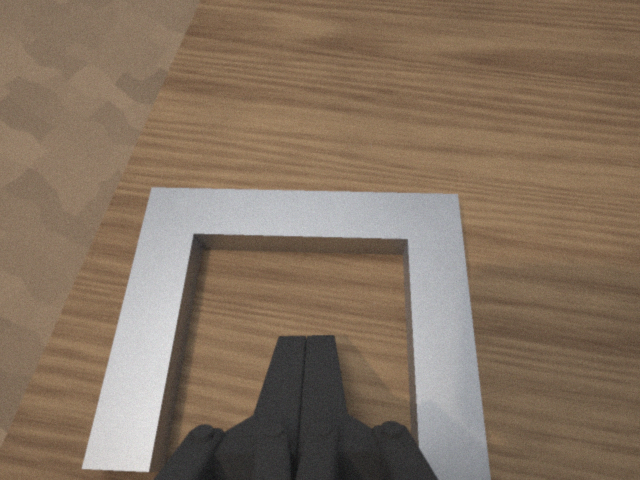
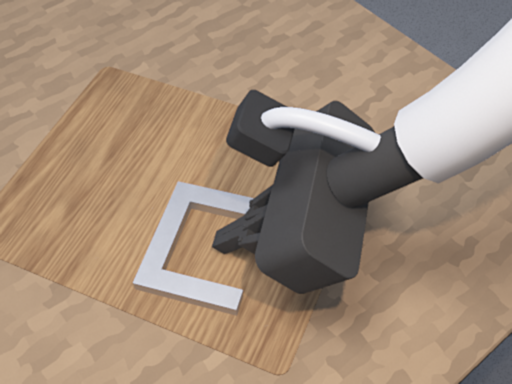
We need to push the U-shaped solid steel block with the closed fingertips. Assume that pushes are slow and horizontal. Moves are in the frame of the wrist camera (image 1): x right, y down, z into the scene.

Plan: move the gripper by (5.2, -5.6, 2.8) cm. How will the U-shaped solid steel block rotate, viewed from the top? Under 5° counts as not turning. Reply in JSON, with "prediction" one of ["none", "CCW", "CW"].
{"prediction": "CCW"}

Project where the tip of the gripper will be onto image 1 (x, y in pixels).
(440, 196)

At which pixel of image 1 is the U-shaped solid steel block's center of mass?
(297, 289)

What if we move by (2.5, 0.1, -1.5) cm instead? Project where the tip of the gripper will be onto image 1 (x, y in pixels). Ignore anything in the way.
(388, 375)
